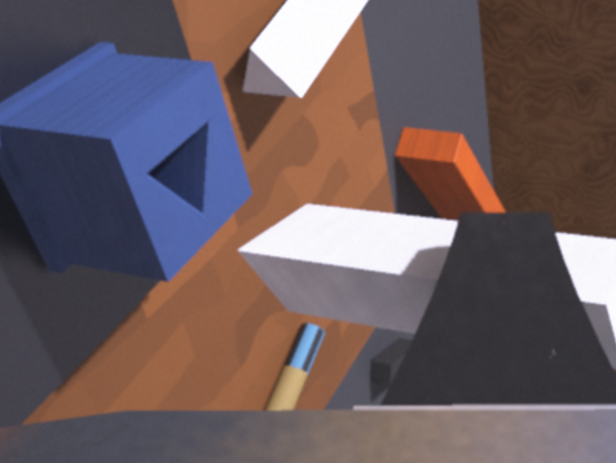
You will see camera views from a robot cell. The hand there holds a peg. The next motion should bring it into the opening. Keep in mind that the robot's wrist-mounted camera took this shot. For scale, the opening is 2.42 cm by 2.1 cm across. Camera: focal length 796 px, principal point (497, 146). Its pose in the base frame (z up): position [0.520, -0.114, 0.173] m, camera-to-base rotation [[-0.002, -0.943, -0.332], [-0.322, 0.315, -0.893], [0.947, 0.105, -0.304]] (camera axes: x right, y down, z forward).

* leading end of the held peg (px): (279, 255)
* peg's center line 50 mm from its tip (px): (495, 286)
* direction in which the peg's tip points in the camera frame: [-0.93, -0.07, 0.37]
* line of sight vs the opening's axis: 52 degrees
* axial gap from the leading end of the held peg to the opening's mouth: 39.4 mm
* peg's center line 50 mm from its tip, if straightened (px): (501, 292)
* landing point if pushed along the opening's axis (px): (130, 229)
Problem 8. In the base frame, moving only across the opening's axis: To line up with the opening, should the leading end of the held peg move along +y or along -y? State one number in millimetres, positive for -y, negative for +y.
22.0
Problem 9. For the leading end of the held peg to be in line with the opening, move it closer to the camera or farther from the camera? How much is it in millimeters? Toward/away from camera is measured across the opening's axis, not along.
farther, 16.3 mm
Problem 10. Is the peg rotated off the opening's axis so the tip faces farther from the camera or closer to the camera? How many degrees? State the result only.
farther, 4 degrees
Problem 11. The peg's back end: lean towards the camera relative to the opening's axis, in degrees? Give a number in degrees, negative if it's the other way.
4
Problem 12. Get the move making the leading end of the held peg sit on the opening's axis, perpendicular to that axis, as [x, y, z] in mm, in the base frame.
[6.6, -22.0, 0.0]
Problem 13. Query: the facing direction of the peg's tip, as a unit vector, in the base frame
[-0.06, -0.06, -1.00]
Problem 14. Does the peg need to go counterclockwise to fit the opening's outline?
Yes
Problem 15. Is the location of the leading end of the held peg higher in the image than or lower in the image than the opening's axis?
lower
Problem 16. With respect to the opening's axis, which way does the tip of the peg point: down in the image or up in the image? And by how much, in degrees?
down, 1 degree
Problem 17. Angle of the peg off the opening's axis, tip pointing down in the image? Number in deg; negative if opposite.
1
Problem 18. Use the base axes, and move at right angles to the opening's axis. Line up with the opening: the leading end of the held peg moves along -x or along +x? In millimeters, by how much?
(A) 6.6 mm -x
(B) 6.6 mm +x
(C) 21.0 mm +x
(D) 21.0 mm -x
B
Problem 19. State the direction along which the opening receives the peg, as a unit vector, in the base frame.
[0.00, 0.00, -1.00]
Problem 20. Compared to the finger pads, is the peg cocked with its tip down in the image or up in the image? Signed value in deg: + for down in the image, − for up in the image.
3
